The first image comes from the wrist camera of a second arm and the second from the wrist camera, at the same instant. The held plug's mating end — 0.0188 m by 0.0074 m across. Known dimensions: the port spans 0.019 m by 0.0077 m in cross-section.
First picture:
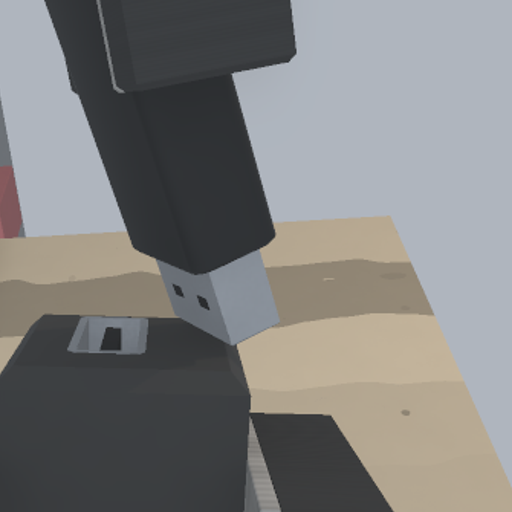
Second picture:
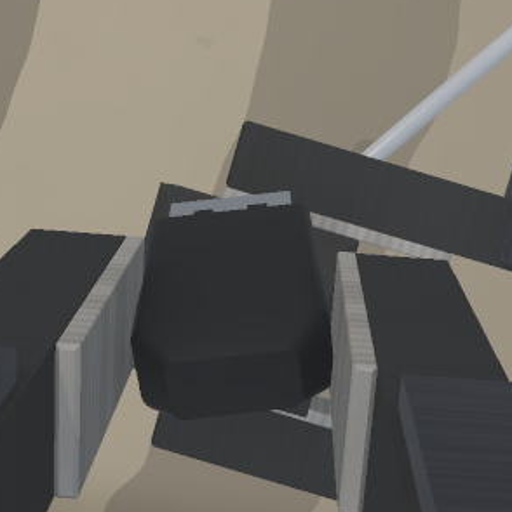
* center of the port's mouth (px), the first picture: (110, 333)
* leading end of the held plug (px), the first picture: (225, 319)
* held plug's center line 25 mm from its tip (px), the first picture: (167, 140)
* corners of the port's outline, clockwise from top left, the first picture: (88, 318), (140, 319), (136, 351), (76, 350)
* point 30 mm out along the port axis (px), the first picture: (111, 100)
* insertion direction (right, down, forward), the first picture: [-0.03, 0.93, 0.36]
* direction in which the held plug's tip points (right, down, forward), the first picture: [0.31, 0.82, 0.48]
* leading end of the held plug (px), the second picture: (233, 218)
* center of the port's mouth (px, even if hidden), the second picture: (211, 311)
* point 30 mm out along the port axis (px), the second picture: (195, 335)
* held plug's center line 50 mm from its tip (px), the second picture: (234, 383)
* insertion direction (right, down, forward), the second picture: [-0.04, -0.08, 1.00]
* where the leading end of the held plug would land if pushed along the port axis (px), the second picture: (234, 218)
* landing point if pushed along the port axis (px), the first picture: (224, 336)

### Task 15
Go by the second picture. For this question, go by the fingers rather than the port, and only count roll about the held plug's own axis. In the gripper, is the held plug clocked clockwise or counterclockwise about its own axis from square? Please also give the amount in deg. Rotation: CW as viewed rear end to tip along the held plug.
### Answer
counterclockwise, 10°

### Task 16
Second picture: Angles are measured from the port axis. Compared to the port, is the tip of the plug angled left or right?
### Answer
Left.

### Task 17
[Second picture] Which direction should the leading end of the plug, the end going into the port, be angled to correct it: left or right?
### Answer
right

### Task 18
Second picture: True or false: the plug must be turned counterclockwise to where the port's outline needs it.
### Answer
False

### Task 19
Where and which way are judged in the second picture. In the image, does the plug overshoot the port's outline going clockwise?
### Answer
No.

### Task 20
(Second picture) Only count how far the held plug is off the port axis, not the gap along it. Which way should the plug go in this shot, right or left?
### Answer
It should go left.

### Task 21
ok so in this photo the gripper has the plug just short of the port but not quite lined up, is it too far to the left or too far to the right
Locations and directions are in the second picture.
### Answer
too far to the right

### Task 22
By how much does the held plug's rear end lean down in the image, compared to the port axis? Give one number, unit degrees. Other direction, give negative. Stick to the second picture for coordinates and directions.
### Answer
22

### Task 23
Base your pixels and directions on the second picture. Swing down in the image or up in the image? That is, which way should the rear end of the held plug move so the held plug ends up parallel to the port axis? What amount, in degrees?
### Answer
up, 22°

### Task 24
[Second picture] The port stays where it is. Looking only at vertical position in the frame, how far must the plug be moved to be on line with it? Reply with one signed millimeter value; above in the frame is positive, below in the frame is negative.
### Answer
-15.3 mm

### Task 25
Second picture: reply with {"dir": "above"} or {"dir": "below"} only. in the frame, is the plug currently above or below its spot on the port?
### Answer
{"dir": "above"}
